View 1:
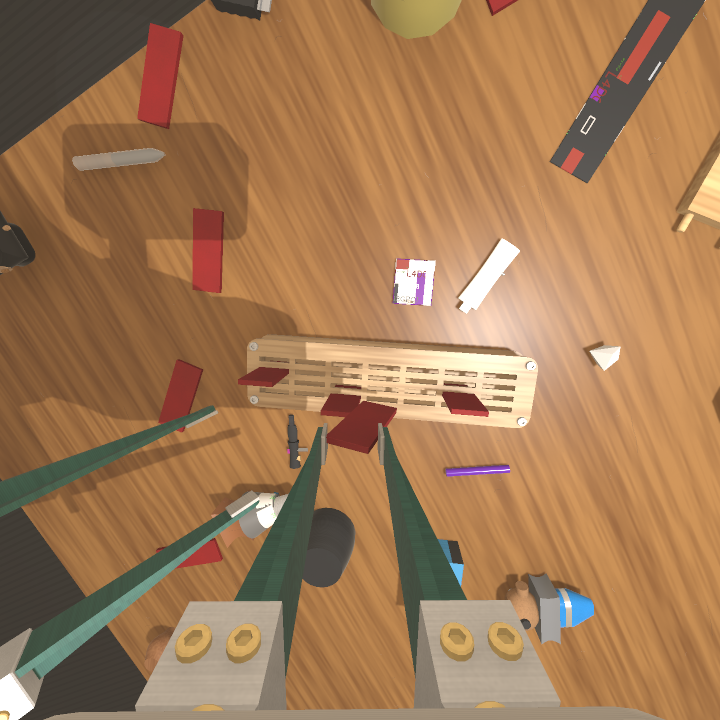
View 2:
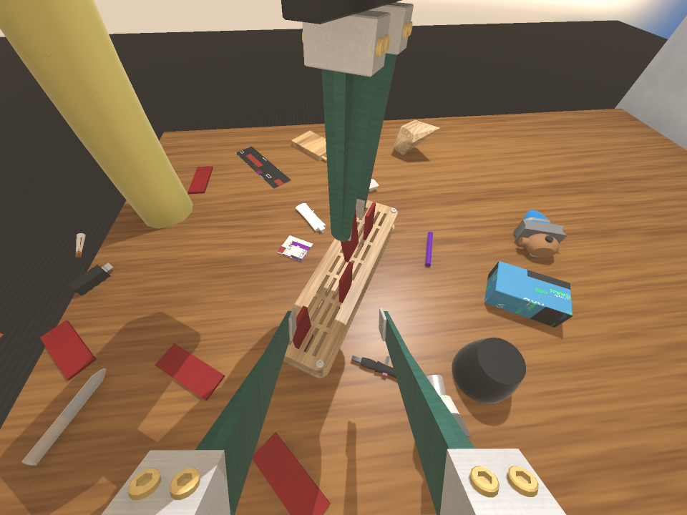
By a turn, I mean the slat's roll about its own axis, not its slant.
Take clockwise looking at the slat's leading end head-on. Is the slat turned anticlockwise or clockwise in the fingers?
anticlockwise
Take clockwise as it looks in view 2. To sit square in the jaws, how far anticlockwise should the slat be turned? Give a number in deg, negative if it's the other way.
6
